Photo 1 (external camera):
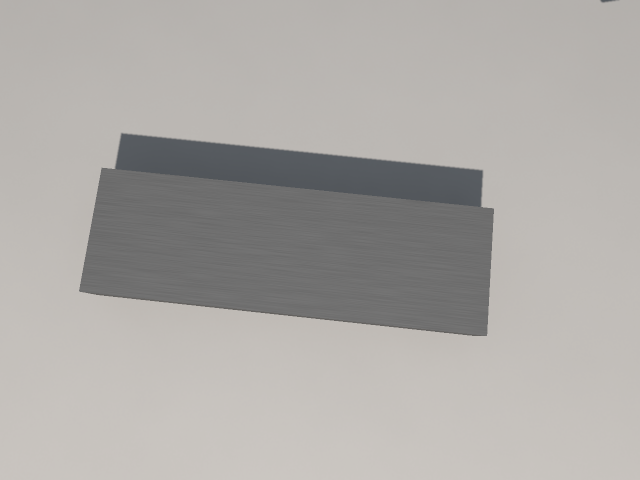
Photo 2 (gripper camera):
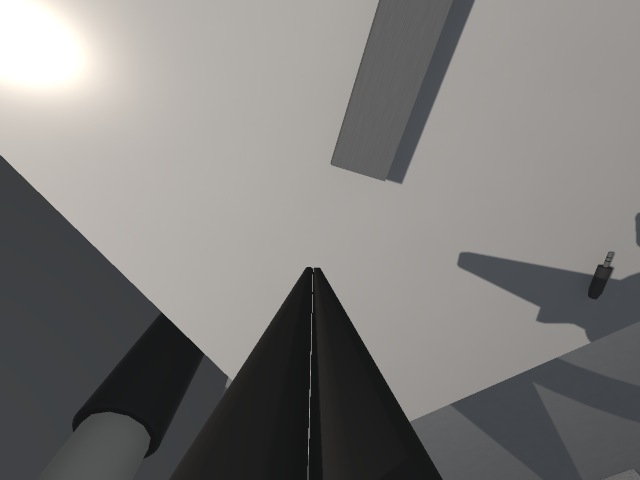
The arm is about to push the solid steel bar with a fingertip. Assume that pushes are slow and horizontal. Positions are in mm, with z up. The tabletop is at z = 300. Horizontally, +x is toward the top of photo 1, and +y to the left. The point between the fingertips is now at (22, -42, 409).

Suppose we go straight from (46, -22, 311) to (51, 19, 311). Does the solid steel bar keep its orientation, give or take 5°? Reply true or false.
true
